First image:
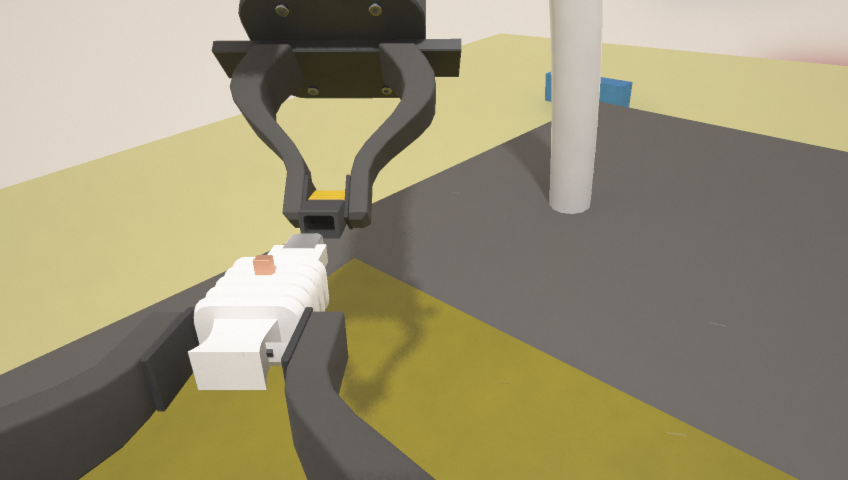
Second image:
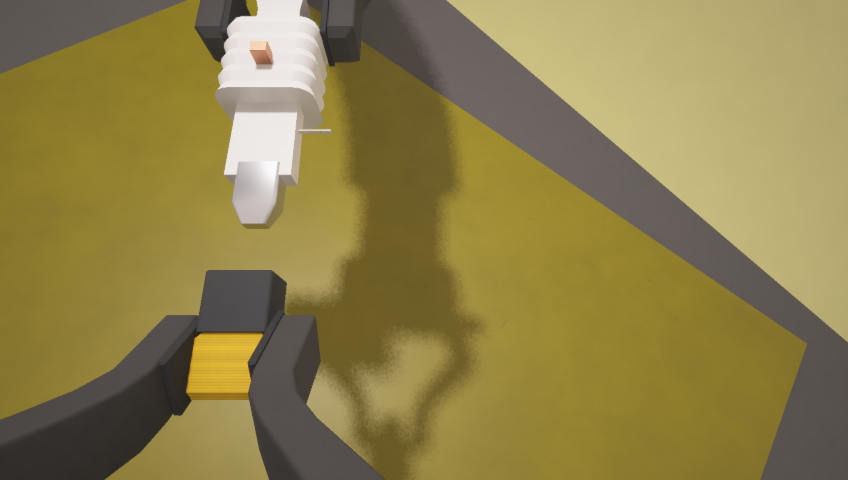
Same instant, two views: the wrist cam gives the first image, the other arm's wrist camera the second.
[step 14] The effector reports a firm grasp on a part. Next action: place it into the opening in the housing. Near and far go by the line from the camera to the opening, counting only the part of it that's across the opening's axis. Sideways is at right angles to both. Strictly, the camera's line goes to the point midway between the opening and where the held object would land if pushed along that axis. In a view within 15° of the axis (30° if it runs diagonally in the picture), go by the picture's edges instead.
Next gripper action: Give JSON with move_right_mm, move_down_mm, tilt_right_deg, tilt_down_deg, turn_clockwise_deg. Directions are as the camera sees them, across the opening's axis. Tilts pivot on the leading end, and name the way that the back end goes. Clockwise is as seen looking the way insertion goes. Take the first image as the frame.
{"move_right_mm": 0.0, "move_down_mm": 0.0, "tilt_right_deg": 0, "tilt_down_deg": 0, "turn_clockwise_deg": 0}
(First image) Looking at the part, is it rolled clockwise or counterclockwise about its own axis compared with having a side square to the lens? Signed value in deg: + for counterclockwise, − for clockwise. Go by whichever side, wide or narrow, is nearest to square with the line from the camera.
34.6
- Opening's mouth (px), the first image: (319, 225)
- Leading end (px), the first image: (311, 238)
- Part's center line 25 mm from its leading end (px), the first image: (287, 276)
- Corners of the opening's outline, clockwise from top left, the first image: (302, 215), (333, 215), (335, 234), (305, 234)
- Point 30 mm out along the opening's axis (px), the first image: (293, 266)
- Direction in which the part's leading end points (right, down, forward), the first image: [0.01, -0.40, 0.92]
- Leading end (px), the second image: (255, 226)
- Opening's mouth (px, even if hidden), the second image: (248, 276)
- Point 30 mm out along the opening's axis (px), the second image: (265, 149)
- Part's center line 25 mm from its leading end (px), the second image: (268, 126)
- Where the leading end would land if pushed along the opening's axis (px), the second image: (248, 276)
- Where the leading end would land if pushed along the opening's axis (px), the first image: (319, 225)
